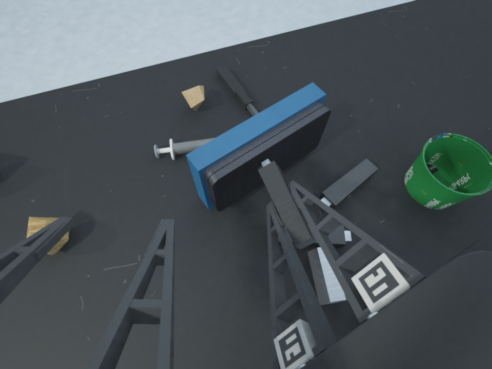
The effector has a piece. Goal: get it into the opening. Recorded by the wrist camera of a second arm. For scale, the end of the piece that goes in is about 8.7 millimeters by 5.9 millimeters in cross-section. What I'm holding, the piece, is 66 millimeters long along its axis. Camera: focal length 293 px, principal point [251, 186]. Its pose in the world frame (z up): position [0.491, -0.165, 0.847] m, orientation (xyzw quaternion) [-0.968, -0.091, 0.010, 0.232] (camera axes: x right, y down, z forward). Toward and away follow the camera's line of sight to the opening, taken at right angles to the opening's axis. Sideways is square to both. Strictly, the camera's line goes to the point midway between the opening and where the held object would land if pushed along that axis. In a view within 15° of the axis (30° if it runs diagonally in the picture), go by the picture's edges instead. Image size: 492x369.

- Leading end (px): [266, 163]
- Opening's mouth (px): [261, 163]
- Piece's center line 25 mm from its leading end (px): [280, 190]
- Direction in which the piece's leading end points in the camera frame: [-0.35, -0.81, 0.47]
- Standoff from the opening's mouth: 7 mm
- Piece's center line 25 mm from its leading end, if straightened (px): [288, 187]
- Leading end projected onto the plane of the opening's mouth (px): [260, 156]
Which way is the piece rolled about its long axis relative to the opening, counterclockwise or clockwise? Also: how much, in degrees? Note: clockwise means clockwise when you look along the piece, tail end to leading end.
Hard to tell from this view: somewhere between 7 deg counterclockwise and 47 deg counterclockwise. A closer look or another angle would help.
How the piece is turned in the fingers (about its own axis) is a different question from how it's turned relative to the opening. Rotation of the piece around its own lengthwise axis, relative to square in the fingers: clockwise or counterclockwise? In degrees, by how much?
Hard to tell from this view: somewhere between 32 deg clockwise and 8 deg counterclockwise. A closer look or another angle would help.
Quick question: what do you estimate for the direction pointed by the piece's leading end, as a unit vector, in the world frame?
[-0.51, 0.86, -0.06]
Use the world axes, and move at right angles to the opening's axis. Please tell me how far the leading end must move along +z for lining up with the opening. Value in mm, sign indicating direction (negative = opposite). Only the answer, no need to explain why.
-12
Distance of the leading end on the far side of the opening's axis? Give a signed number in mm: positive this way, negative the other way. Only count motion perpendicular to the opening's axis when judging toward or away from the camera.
-12
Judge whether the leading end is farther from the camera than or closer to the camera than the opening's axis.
Closer
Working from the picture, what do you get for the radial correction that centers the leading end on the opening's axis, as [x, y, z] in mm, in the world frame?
[1.4, 1.5, -12.1]
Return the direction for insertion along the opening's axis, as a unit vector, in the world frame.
[-0.73, 0.68, 0.00]
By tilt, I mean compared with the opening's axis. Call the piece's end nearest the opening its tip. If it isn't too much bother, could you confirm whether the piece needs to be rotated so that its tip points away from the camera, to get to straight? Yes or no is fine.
No
